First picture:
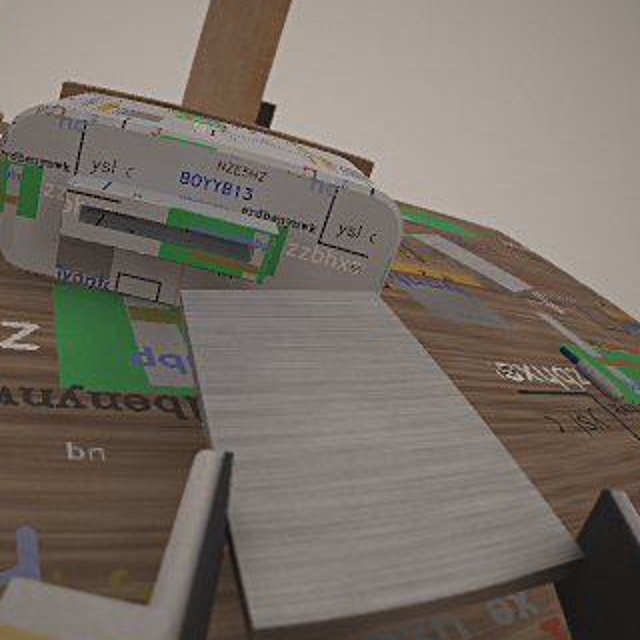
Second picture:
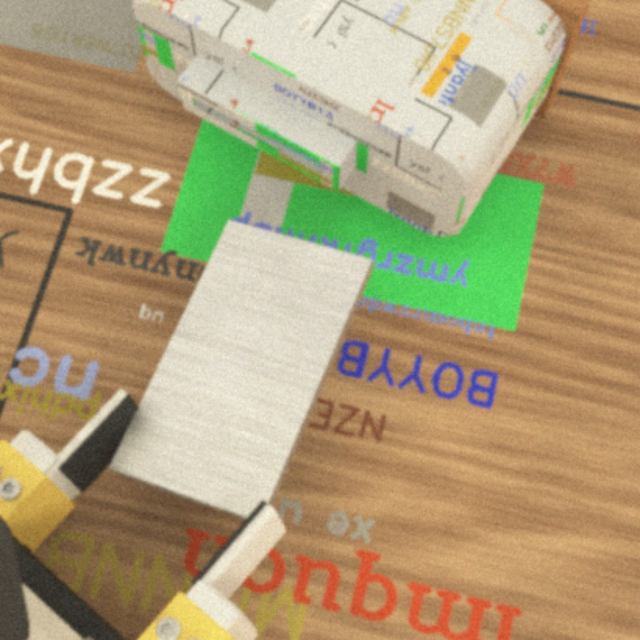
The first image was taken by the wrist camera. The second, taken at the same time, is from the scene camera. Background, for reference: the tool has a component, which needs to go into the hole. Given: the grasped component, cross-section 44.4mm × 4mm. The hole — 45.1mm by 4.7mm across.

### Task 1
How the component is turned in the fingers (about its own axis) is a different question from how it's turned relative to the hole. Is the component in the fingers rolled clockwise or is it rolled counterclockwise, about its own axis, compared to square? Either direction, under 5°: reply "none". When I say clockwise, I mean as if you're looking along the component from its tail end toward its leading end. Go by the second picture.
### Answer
none
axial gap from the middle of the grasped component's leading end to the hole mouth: 22.3 mm
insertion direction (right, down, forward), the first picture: [-0.02, -0.47, 0.88]
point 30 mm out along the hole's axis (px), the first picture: [151, 277]
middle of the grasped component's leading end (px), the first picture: [281, 298]
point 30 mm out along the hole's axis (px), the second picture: [201, 215]

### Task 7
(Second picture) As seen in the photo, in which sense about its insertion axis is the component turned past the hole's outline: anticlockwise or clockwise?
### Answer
anticlockwise

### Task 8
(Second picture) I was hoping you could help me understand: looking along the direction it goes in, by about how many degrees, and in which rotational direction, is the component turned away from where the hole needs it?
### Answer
11.0° counterclockwise
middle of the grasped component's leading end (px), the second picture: [300, 242]
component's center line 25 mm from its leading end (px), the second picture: [266, 318]
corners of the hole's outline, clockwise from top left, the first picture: [81, 204], [255, 246], [250, 263], [78, 221]

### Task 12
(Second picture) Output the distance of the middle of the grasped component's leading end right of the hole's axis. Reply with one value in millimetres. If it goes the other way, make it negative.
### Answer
27.1

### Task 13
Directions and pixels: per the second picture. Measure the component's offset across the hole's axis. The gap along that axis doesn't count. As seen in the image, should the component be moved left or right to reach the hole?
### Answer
Left
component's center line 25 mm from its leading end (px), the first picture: [313, 357]
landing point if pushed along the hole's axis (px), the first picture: [273, 263]
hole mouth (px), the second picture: [258, 136]
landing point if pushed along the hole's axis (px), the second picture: [341, 182]

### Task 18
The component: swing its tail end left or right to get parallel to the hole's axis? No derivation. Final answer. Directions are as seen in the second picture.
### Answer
left
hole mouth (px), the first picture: [166, 233]
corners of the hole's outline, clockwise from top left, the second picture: [192, 97], [324, 168], [324, 176], [194, 106]
